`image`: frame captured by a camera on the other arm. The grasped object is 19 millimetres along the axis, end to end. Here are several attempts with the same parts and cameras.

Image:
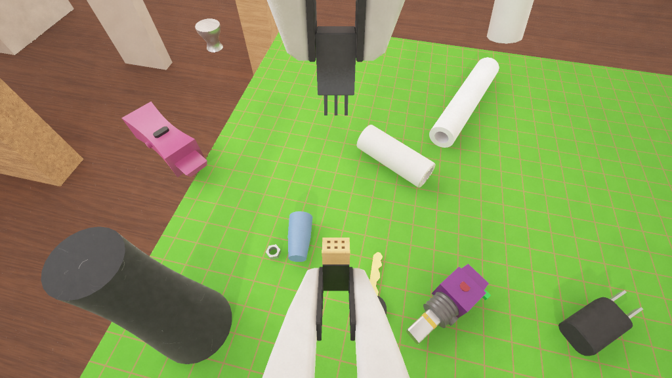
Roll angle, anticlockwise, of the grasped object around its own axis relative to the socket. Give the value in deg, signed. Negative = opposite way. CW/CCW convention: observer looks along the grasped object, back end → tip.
0
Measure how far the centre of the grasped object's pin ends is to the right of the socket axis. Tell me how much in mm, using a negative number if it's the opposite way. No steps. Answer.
0
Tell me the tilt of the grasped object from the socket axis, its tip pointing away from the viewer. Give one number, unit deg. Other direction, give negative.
0
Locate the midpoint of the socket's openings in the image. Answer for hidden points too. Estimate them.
[335, 244]

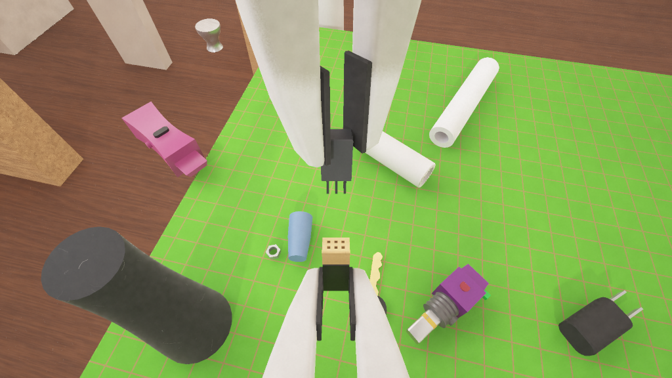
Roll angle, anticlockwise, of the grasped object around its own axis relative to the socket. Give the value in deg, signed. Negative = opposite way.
0
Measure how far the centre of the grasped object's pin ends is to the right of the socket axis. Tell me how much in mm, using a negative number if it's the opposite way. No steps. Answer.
0
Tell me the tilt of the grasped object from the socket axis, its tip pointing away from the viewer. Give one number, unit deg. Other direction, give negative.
0
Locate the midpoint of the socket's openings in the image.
[335, 244]

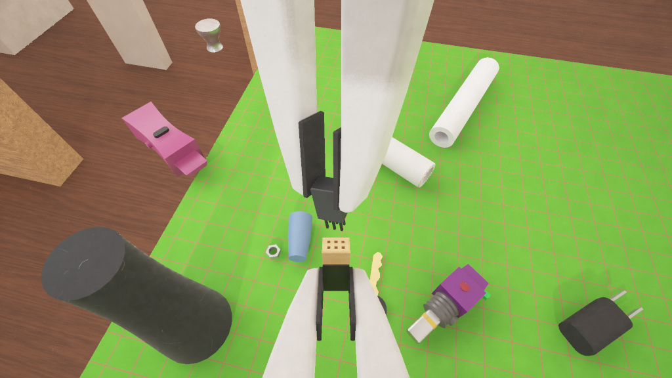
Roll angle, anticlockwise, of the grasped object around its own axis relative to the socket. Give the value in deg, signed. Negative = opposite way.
-19
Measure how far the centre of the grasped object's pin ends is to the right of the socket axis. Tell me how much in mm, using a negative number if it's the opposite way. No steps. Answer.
0
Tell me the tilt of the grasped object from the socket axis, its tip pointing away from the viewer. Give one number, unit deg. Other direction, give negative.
4
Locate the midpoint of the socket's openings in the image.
[335, 244]

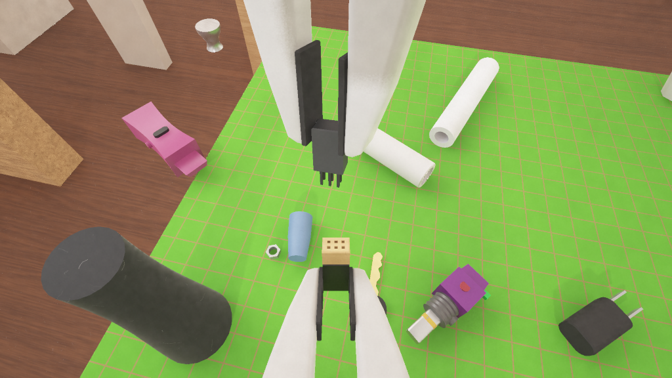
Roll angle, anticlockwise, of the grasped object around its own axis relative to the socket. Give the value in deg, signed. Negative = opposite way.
-14
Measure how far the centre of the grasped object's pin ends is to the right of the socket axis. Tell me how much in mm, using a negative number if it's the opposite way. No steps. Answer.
-1
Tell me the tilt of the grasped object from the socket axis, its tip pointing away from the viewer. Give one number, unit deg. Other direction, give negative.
0
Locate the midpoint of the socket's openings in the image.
[335, 244]

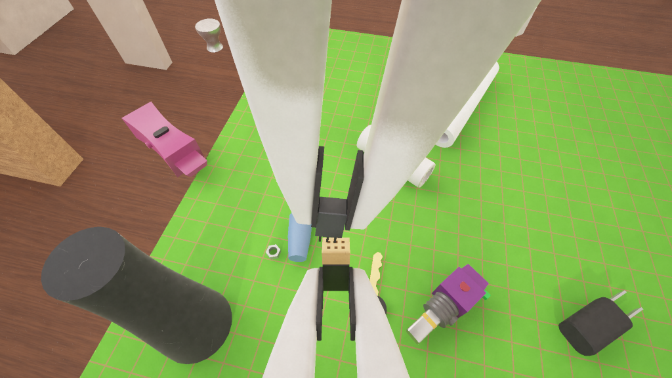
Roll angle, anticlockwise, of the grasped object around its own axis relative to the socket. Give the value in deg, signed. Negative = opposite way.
-2
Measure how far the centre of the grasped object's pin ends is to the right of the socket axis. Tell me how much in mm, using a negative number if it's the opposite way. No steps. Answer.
-3
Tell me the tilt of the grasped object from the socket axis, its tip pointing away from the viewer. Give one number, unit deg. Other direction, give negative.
12
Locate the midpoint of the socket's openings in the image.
[335, 244]

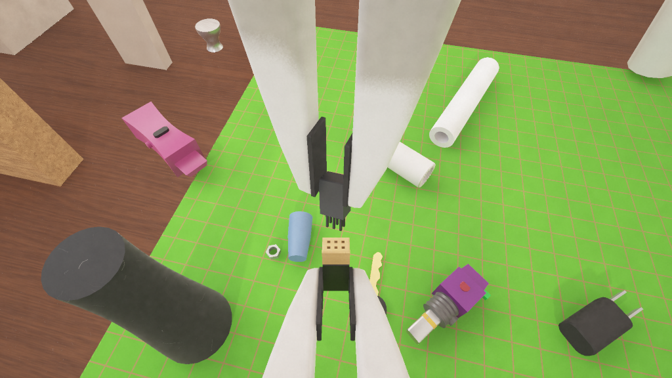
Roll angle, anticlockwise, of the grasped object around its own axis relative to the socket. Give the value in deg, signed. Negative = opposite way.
-26
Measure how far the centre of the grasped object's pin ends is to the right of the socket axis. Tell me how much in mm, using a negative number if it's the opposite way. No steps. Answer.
0
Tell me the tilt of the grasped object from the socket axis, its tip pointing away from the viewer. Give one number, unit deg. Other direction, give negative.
-9
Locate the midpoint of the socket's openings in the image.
[335, 244]
